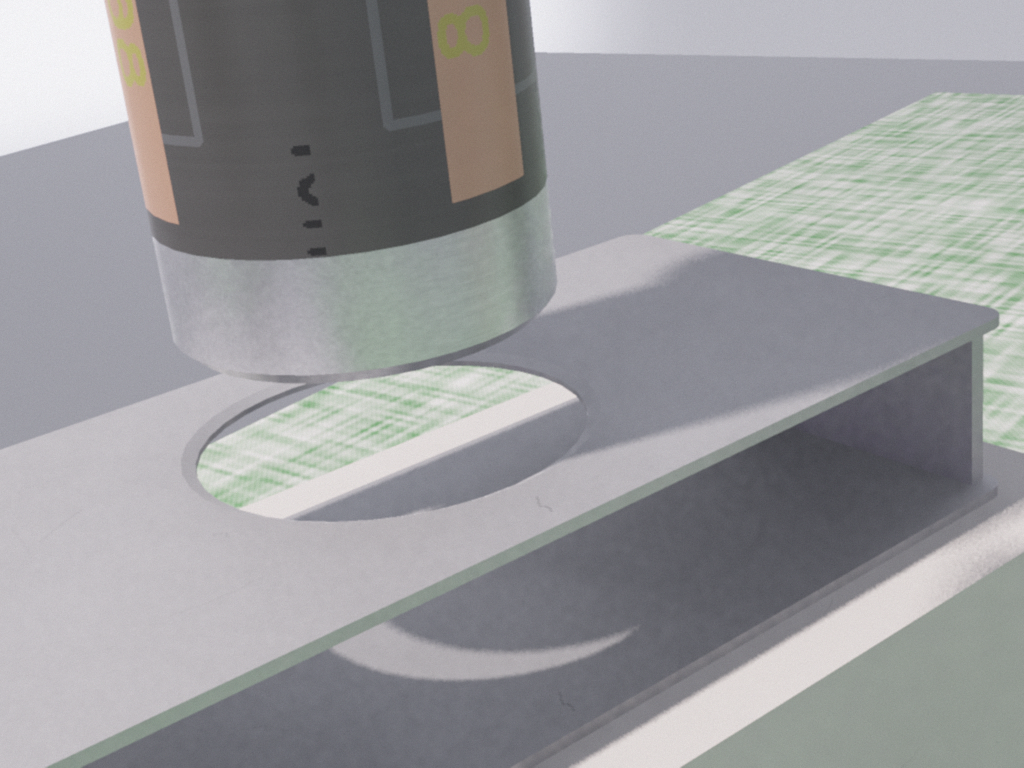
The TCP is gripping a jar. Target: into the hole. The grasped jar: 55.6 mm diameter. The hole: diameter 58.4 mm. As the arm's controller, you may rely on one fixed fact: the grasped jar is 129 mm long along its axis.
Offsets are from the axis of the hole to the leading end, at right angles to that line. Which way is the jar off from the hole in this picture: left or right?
left

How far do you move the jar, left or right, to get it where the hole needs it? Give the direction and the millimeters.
1.0 mm right

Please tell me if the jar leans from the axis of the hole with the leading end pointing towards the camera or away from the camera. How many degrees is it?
away, 1°

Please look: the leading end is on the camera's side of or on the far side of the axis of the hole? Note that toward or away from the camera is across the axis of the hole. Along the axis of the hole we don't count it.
far side

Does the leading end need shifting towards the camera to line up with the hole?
yes

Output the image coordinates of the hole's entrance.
(391, 426)

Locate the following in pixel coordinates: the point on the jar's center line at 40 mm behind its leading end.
(325, 35)

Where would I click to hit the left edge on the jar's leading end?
(189, 339)

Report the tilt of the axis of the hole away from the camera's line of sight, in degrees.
68°

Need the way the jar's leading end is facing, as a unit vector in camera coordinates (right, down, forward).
[0.10, 0.92, 0.38]

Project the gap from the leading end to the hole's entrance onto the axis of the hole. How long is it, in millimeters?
17.7 mm

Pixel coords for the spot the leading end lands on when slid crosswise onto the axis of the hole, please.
(374, 314)

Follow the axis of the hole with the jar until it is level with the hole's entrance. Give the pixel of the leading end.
(384, 425)

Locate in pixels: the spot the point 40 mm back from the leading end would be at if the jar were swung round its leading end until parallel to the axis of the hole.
(325, 34)
